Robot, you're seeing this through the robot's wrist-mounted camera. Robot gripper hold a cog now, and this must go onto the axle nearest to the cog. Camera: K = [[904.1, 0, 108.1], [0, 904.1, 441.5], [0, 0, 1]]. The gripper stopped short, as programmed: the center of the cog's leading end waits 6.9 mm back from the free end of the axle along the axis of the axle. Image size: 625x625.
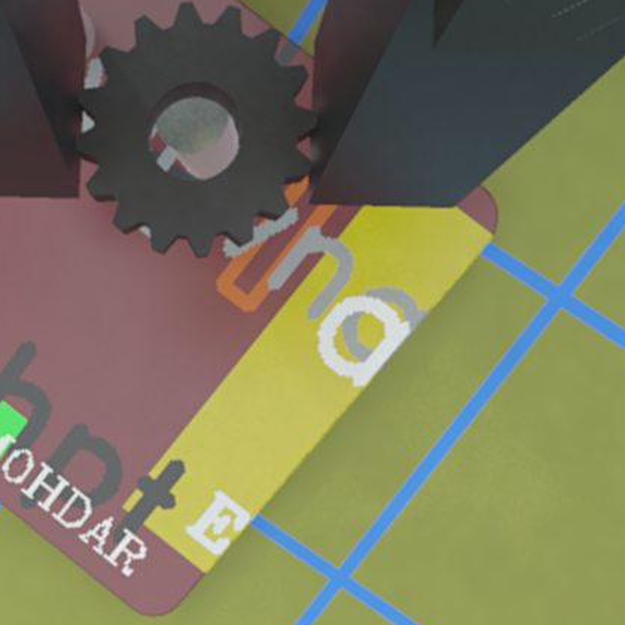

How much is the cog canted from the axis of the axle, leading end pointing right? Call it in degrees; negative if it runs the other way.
-6
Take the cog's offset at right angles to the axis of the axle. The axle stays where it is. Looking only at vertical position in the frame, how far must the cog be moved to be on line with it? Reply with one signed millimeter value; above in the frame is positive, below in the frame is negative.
+3.9 mm
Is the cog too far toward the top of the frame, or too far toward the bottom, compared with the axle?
Too far toward the bottom
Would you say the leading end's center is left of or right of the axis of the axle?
Right
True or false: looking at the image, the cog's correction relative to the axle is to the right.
False
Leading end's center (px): (194, 143)
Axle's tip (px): (191, 115)
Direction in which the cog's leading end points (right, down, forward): [0.09, -0.17, 0.98]
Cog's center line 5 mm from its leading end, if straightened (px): (189, 135)
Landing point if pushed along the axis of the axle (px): (200, 153)
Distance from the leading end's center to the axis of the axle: 4.1 mm
